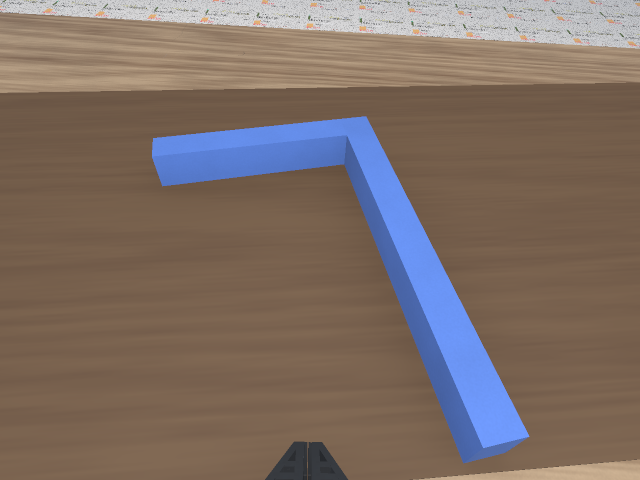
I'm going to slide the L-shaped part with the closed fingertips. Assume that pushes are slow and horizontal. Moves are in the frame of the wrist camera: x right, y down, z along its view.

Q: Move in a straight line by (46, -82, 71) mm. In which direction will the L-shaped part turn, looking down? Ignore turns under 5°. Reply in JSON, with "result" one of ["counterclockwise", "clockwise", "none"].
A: {"result": "counterclockwise"}
